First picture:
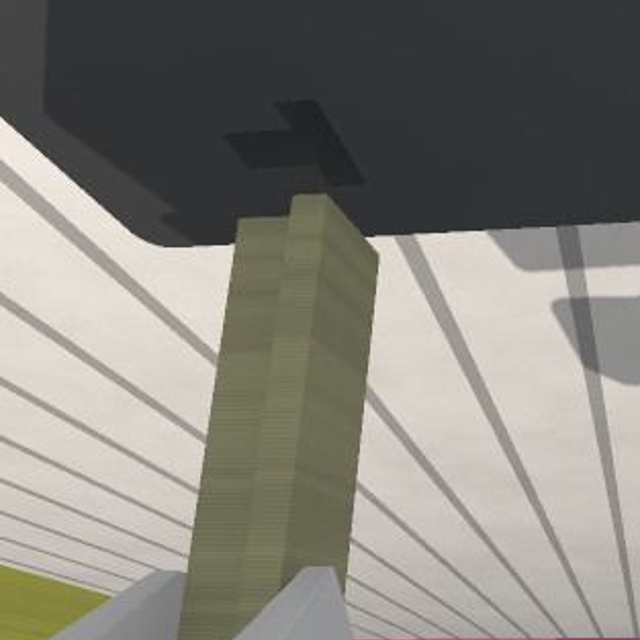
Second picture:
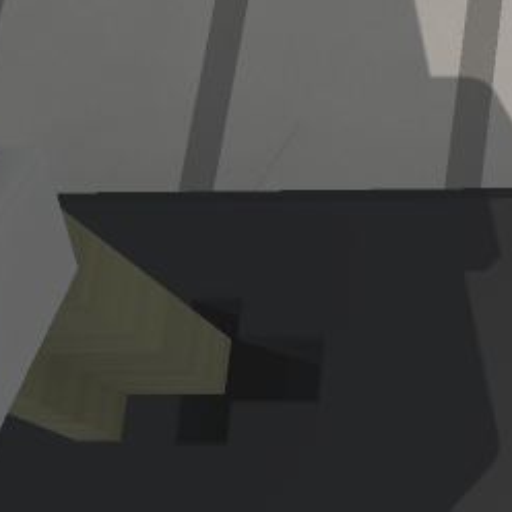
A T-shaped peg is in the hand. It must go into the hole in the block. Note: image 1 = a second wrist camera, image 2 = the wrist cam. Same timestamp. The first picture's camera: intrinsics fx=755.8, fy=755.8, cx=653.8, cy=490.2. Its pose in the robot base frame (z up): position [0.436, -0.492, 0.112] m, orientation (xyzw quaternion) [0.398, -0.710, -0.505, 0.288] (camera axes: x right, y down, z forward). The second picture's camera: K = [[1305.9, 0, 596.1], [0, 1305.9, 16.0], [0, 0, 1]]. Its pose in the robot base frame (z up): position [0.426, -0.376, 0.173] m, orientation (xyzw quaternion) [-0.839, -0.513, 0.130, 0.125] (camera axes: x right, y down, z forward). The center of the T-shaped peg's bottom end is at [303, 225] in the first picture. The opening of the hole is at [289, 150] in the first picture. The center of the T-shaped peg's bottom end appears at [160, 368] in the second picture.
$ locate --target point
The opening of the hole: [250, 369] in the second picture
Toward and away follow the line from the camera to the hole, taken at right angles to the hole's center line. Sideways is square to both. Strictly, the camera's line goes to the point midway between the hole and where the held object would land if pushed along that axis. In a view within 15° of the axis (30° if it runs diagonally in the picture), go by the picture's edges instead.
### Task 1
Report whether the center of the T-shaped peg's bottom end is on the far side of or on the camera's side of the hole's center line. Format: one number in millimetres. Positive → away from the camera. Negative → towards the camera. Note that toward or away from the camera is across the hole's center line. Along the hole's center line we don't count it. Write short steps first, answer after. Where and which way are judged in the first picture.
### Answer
The first picture: tip at [303, 225], hole at [289, 150]
The second picture: tip at [160, 368], hole at [250, 369]
Let g be the gap along the axis, d the offset away from the first picture's camera, and s the offset to the right in the first picture
s ≈ 3.0 mm
In the first picture it looks 7.6 mm out along the axis: 0.78 g + 0.63 d - 0.01 s = 7.6
In the second picture it looks 2.0 mm across the axis (down is positive): -0.94 d - 0.35 s = 2.0
Solving: g = 12.4 mm, d = -3.2 mm
Answer: -3.2
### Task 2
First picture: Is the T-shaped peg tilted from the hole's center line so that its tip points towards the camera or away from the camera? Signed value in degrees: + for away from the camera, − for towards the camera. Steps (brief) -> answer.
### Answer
Tip at [303, 225]
30 mm back along its center line: [272, 468]
If it were straight, that would be at [263, 458]
The difference has a component of 10.4 px away from the camera
At about 2.97 px/mm, that's 10.4 / 2.97 = 3.5 mm
Its rear end leans asin(3.5 / 30) = 7° that way, so its tip points towards the camera
Answer: -7
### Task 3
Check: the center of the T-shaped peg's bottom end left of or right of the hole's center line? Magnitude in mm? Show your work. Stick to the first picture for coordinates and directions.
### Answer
Tip at [303, 225], hole at [289, 150]
Gap along the axis ≈ 12.4 mm
Pushed straight in, it lands at [317, 142]
Its miss has a component of 27.0 px right
Scale that way ≈ 9.12 px/mm
Offset = 27.0 / 9.12 = 3.0 mm
Answer: Right, 3.0 mm
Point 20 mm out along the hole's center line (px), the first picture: [263, 286]
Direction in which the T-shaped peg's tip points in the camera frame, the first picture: [0.02, -0.98, 0.21]
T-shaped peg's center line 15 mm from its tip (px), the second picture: [96, 329]
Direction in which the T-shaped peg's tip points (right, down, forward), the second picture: [0.05, 0.45, 0.89]
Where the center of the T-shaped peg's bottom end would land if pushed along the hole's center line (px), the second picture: [209, 379]
